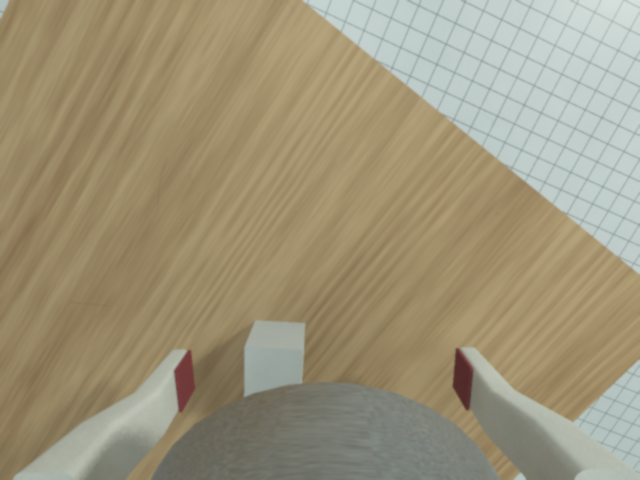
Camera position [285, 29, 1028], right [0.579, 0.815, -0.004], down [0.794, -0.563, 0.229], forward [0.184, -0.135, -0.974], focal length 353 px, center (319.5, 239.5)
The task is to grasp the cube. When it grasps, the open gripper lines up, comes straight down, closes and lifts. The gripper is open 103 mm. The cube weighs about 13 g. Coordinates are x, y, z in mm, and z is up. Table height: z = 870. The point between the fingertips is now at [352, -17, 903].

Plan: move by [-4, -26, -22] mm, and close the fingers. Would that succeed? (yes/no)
yes

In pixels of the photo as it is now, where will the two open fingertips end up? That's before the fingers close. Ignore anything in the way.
[162, 363] and [383, 361]

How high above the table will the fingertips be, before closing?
11 mm

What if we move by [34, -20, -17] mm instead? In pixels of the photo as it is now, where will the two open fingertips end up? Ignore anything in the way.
[221, 423] and [441, 422]

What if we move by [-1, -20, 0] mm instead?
[154, 394] and [409, 392]
